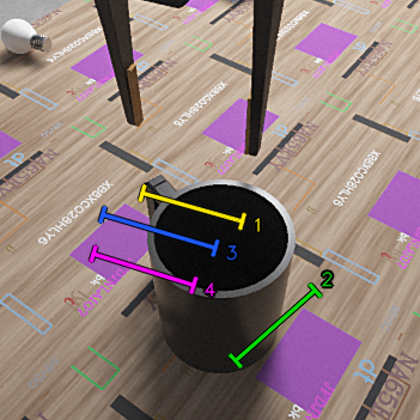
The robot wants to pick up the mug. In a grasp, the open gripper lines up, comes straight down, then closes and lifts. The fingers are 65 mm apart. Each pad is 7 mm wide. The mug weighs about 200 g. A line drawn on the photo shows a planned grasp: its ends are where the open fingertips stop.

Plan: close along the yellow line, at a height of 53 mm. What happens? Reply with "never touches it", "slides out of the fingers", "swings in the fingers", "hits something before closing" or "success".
hits something before closing
